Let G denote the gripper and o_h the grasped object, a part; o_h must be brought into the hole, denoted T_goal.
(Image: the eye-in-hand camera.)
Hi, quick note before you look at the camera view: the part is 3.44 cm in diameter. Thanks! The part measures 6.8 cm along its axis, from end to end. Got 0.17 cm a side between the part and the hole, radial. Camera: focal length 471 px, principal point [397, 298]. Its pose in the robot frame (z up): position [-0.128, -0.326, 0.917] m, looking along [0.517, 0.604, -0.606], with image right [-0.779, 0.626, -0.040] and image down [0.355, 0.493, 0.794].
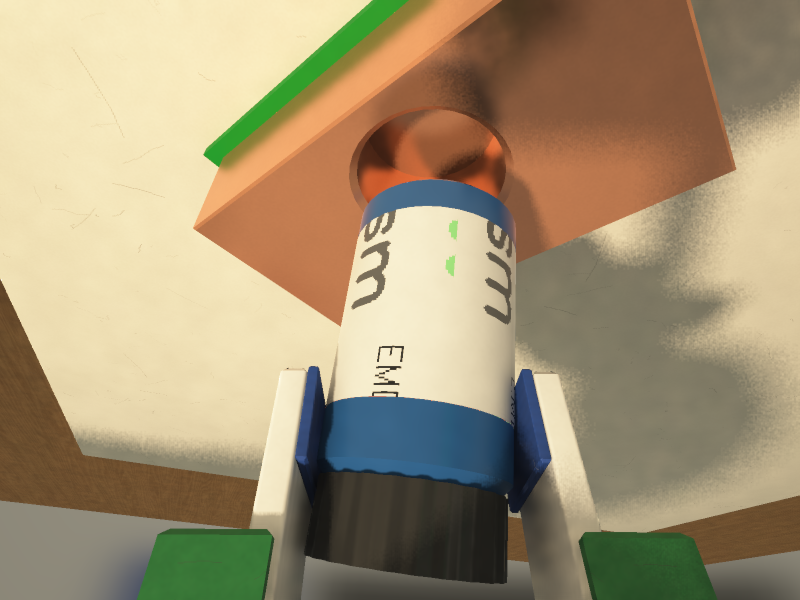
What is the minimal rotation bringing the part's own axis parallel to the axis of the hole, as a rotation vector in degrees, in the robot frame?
[5, -10, 0]
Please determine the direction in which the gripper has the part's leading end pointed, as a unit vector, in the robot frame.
[-0.18, -0.09, -0.98]
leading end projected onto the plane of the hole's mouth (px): [437, 174]
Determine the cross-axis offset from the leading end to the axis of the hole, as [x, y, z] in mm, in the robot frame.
[2.6, 0.9, 0.0]
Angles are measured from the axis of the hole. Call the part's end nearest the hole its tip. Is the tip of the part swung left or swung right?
It's swung right.
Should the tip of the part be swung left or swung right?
It should be swung left.
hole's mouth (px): [430, 182]
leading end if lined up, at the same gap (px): [430, 231]
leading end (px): [438, 224]
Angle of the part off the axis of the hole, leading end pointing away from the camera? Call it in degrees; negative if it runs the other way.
-10
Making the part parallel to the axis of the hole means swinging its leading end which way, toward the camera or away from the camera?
away
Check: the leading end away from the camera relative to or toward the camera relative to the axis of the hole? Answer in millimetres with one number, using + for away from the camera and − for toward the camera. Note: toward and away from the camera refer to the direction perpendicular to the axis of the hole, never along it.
-2
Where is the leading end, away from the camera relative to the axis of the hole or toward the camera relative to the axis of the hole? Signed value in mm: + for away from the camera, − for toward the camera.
-2
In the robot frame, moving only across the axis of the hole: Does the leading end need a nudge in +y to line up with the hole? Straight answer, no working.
yes
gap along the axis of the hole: 18 mm
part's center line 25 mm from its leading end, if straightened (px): [439, 314]
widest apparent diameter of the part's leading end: 134 px
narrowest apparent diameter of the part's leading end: 81 px
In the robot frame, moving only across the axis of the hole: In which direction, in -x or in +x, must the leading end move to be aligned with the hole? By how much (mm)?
3 mm +x
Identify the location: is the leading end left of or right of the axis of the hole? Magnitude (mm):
2 mm right
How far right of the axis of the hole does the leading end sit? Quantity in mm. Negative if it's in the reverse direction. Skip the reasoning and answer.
2
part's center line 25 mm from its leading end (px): [428, 324]
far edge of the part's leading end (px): [439, 260]
